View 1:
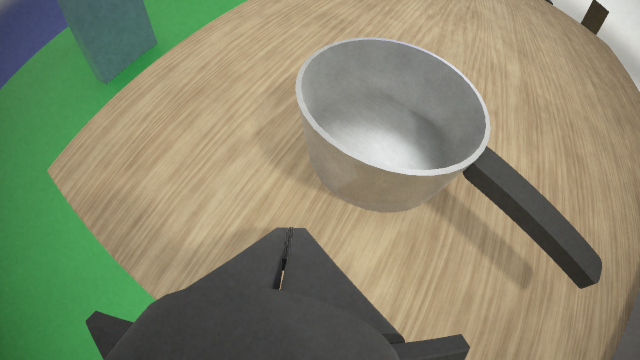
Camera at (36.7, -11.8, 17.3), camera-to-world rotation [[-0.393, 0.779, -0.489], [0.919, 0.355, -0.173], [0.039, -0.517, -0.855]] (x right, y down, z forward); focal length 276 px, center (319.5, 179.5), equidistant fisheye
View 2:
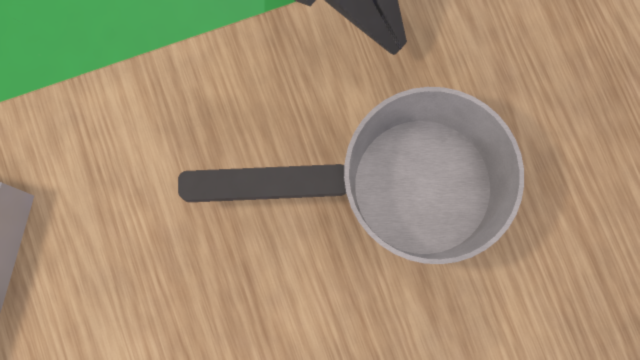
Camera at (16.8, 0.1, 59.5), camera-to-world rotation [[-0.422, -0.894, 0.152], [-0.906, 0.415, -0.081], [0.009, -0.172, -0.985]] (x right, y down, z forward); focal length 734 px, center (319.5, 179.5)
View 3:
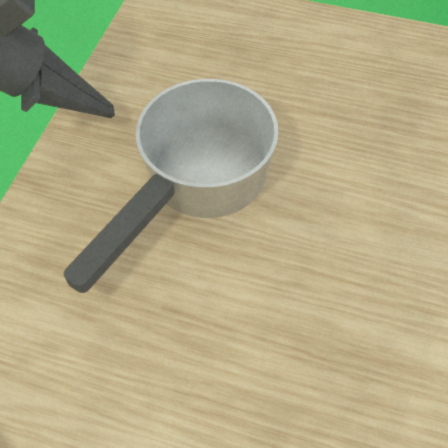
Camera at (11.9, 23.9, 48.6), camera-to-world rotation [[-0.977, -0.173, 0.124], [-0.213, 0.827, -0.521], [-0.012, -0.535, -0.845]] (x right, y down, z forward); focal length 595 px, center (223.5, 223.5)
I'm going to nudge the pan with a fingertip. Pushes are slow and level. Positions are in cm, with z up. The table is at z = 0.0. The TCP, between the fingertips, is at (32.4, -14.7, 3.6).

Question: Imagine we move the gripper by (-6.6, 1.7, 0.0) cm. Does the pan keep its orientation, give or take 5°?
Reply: Yes.

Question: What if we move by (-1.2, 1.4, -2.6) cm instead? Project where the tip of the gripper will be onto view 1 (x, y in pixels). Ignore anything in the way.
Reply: (322, 238)

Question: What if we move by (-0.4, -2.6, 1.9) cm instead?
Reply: (246, 189)

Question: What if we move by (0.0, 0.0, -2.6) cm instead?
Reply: (293, 246)
